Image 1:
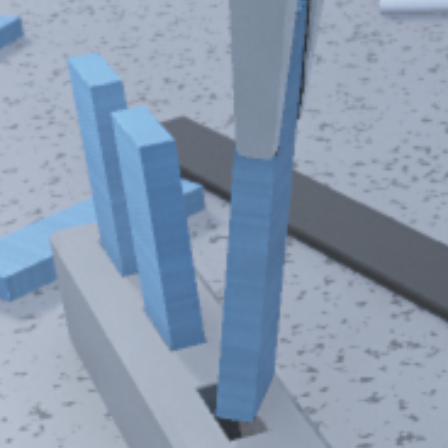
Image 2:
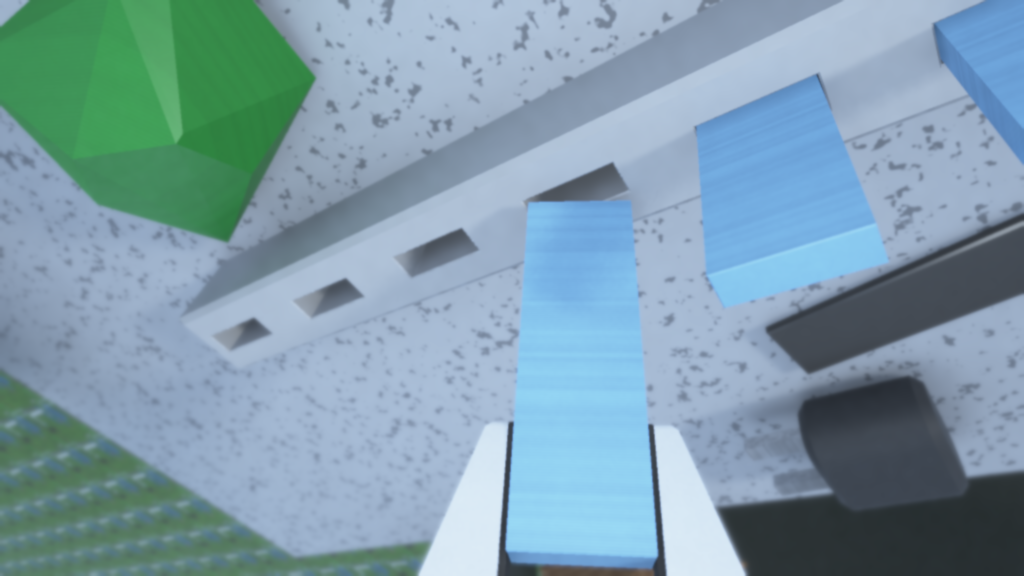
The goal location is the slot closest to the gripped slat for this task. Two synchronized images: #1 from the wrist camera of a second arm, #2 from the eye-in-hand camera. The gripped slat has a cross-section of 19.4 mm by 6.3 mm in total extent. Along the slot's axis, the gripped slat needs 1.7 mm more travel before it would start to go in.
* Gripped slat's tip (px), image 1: (245, 396)
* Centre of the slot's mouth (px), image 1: (231, 408)
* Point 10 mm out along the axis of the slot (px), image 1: (224, 355)
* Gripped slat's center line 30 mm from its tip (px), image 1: (259, 225)
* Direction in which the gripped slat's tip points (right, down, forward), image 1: [-0.12, 0.86, 0.50]
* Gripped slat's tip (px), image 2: (579, 212)
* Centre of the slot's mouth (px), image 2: (574, 196)
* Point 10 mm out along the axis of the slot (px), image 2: (568, 228)
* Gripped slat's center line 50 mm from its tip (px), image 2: (580, 460)
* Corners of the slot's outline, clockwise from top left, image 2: (522, 202), (612, 163), (628, 191), (539, 226)
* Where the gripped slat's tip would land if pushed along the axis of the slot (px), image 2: (580, 207)
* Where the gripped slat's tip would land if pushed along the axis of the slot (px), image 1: (246, 404)
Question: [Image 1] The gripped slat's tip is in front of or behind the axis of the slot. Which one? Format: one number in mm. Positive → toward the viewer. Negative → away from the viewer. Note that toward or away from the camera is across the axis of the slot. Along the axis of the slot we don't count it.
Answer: 0
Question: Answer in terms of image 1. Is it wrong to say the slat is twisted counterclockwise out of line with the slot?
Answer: Yes
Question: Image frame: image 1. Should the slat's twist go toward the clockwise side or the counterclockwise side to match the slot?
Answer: counterclockwise
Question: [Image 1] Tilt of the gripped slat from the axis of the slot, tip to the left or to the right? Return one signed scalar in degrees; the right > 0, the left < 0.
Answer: -11
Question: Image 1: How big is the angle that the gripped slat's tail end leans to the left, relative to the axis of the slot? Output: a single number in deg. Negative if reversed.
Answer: -11
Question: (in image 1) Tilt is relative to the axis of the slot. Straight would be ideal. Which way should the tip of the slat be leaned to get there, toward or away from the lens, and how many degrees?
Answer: Away from the lens, 3°
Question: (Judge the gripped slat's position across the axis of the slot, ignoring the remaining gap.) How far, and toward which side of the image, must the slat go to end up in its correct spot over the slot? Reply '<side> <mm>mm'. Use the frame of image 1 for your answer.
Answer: left 3mm
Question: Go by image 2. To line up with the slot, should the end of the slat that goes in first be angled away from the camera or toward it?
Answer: away
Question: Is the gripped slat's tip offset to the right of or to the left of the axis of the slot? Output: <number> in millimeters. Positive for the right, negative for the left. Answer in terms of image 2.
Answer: 2
